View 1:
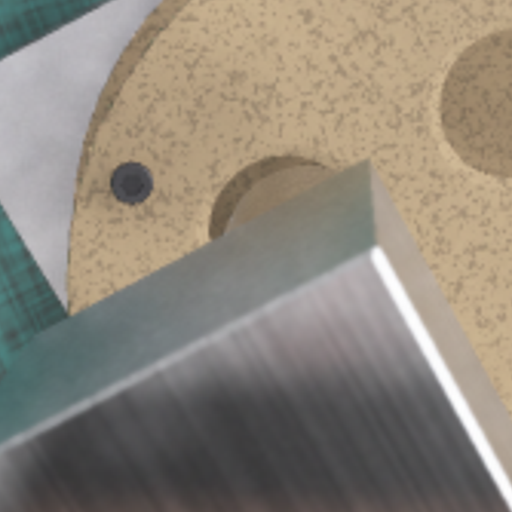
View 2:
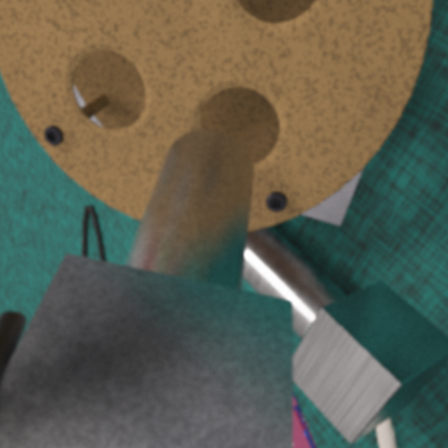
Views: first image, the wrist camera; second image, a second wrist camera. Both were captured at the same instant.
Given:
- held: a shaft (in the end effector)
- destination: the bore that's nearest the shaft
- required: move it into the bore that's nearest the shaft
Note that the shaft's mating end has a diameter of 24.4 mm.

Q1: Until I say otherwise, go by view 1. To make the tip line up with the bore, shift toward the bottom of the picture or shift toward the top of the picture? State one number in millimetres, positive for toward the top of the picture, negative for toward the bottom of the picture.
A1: -3.6
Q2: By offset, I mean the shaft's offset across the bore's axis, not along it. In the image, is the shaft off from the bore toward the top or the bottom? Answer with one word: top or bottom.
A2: top
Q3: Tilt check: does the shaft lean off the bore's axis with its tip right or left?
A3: right
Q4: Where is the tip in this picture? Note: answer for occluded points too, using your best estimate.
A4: [310, 249]
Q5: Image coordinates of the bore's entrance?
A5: [285, 231]
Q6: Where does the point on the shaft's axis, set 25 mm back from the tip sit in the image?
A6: [304, 296]
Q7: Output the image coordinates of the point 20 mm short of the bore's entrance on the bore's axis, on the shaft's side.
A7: [302, 261]
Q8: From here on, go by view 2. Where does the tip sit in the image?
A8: [208, 171]
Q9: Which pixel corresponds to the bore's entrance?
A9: [238, 129]
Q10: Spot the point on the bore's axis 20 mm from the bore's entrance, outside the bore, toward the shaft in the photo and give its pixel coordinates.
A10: [223, 153]
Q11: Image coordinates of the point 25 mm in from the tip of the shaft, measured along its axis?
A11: [195, 225]
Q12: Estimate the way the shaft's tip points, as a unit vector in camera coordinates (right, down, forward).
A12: [0.15, -0.64, 0.75]
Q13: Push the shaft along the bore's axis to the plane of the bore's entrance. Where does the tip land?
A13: [230, 137]
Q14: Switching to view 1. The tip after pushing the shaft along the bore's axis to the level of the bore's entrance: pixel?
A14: [286, 209]
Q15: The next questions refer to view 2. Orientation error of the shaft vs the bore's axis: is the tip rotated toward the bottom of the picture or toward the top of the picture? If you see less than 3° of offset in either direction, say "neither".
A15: up
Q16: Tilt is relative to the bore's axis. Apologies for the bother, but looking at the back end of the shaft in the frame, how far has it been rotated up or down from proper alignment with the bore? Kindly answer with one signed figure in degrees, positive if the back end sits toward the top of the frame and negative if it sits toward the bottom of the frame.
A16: -6°
